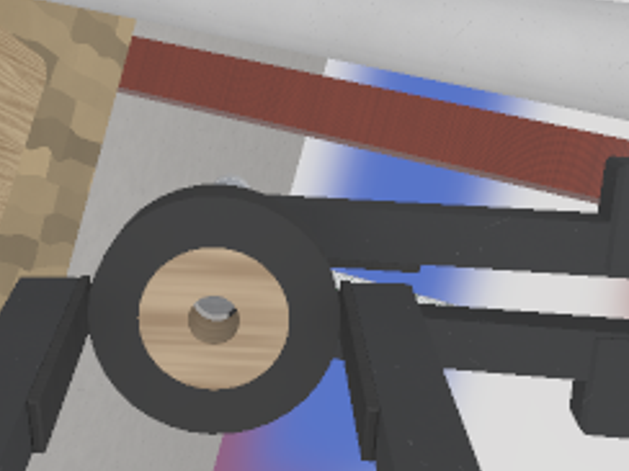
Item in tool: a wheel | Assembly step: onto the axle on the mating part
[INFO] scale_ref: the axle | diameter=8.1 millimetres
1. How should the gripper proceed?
It's lined up and straight, so slide it straight on.
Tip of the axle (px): (217,295)
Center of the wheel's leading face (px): (216,298)
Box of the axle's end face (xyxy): [195, 274, 238, 315]
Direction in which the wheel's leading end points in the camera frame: [0.02, -0.27, 0.96]
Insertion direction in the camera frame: [0.02, -0.27, 0.96]
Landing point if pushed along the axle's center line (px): (216,295)
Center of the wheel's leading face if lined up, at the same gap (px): (216,297)
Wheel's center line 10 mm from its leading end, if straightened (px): (214,316)
